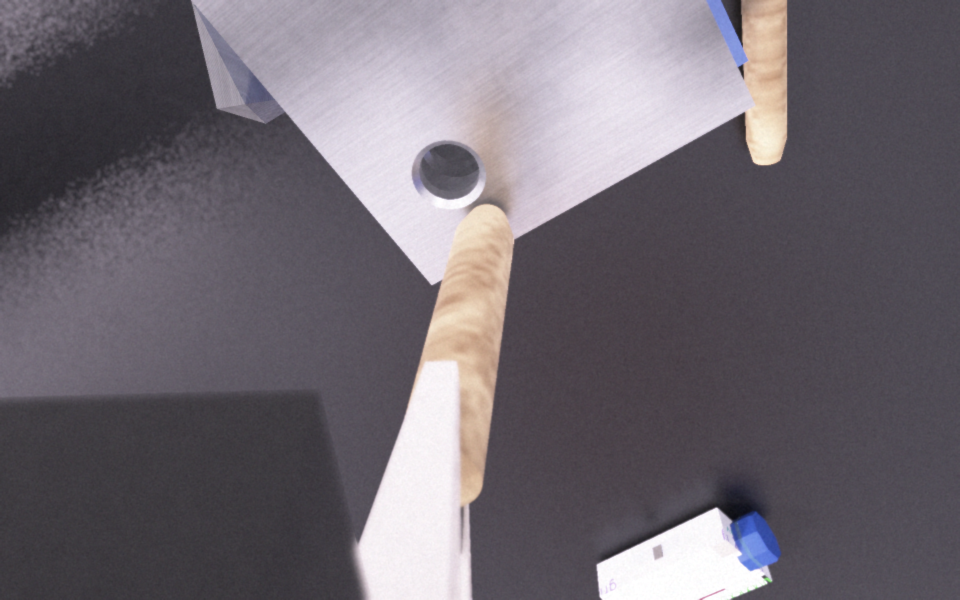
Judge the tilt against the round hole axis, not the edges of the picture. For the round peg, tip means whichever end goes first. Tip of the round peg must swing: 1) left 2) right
1
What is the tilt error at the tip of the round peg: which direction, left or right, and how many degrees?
Right, 3.2°
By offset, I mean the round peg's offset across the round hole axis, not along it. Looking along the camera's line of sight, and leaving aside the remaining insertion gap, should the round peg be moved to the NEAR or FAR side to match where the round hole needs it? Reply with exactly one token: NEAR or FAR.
NEAR
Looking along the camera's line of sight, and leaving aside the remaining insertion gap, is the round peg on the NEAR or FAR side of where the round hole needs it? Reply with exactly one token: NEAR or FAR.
FAR
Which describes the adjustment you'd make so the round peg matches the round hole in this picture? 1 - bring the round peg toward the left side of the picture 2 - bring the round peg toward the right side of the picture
1
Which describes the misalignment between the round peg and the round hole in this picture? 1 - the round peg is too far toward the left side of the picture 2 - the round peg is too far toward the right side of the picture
2
